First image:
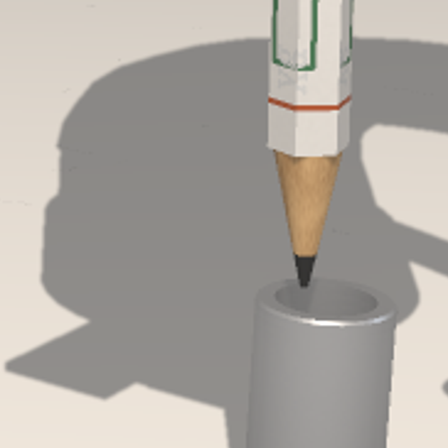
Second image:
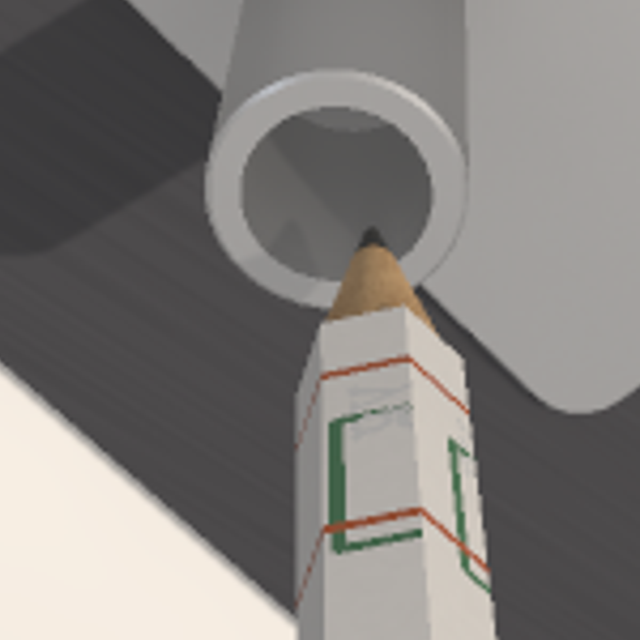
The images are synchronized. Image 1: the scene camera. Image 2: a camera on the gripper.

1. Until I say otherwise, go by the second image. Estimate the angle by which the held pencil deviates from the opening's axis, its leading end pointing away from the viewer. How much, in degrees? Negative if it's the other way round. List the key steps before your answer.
If it were straight, the held pencil would be seen about 27° from end-on
It's seen about 27° from end-on
Its tail end leans 27 - 27 = 0°
Answer: 0
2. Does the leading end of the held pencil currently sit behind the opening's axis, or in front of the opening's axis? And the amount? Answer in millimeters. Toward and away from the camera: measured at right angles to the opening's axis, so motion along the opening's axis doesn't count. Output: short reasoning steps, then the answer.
The second image: leading end at (371, 233), opening at (336, 195)
The first image: leading end at (304, 286), opening at (326, 299)
Let g be the gap along the axis, d the offset away from the second image's camera, and s the offset to the right in the second image
s ≈ 2.5 mm
In the second image it looks 2.3 mm out along the axis: 0.43 g + 0.9 d - 0.02 s = 2.3
In the first image it looks 1.3 mm out along the axis: 0.95 g + 0.18 d - 0.27 s = 1.3
Solving: g = 1.7 mm, d = 1.8 mm
Answer: behind, 1.8 mm
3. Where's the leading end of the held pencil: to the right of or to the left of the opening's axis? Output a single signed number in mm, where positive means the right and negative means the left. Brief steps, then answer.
Leading end at (371, 233), opening at (336, 195)
Gap along the axis ≈ 1.8 mm
Pushed straight in, it lands at (372, 221)
Its miss has a component of 38.0 px to the right
Scale that way ≈ 14.91 px/mm
Offset = 38.0 / 14.91 = 2.5 mm
Answer: 2.5
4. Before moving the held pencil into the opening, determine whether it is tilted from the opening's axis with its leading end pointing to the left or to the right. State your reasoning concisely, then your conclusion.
Leading end at (371, 233)
30 mm back along its center line: (385, 482)
If it were straight, that would be at (355, 478)
The difference has a component of 30.3 px to the right
At about 18.15 px/mm, that's 30.3 / 18.15 = 1.7 mm
Its tail end leans asin(1.7 / 30) = 3° that way, so its leading end points to the left
Answer: left
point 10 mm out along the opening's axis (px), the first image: (331, 223)
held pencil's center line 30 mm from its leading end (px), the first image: (310, 57)
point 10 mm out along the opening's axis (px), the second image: (329, 264)
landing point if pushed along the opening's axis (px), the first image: (303, 300)
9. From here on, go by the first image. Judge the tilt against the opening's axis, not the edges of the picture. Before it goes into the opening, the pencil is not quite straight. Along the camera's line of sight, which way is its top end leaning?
Toward the camera
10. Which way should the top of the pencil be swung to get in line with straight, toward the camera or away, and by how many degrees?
Away from the camera, 2°
